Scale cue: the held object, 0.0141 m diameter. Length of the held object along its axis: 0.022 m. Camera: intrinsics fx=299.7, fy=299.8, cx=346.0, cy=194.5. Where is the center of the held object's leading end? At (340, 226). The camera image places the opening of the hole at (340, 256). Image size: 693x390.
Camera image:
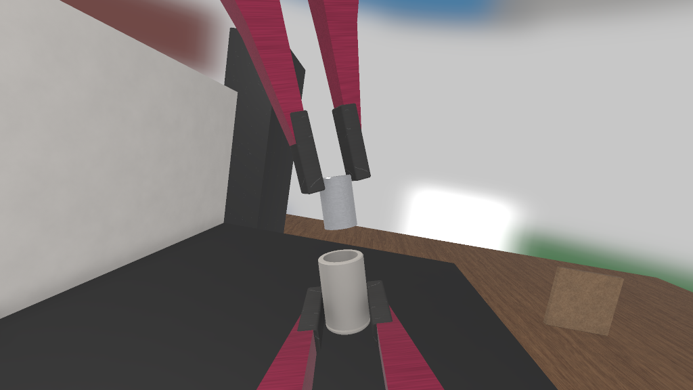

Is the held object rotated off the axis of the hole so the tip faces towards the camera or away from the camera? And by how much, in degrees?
2° towards
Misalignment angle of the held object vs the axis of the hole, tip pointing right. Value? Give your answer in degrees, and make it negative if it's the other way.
1
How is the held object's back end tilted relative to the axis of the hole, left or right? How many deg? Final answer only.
1° left
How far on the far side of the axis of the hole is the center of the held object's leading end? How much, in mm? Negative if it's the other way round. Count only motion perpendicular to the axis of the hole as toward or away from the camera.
5.4
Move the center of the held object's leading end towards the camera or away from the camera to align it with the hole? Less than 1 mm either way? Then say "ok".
Towards
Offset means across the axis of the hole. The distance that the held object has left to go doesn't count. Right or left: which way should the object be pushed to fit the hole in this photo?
It should be pushed to the left.
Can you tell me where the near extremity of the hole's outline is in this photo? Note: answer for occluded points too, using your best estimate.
(341, 261)
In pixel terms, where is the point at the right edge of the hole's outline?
(357, 254)
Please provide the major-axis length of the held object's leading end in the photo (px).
33
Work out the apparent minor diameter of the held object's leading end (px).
6
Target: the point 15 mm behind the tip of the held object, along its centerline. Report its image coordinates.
(336, 191)
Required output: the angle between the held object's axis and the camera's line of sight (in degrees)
80
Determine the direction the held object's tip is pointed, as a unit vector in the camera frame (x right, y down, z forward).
[0.13, 0.99, 0.07]
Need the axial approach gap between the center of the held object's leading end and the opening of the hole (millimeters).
11.4
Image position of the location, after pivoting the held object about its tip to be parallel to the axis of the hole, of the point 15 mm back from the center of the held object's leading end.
(337, 191)
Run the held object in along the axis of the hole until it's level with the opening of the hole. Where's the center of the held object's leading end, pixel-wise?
(343, 251)
